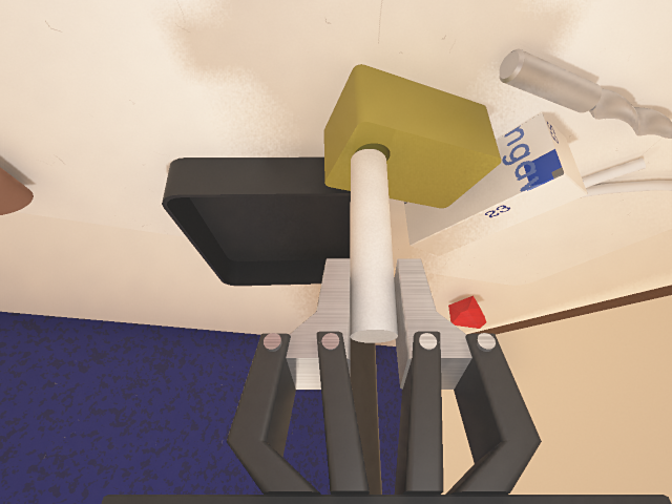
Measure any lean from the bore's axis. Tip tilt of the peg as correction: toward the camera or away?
As correction, the tip should be tilted 5° toward the camera.
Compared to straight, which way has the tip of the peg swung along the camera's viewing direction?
Away from the camera
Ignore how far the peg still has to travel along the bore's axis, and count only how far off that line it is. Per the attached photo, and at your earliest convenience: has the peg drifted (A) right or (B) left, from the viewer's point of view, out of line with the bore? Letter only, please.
B
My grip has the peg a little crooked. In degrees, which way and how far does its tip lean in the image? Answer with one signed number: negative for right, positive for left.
-2°
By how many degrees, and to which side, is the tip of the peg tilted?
2° to the right
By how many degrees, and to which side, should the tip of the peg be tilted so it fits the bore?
2° to the left
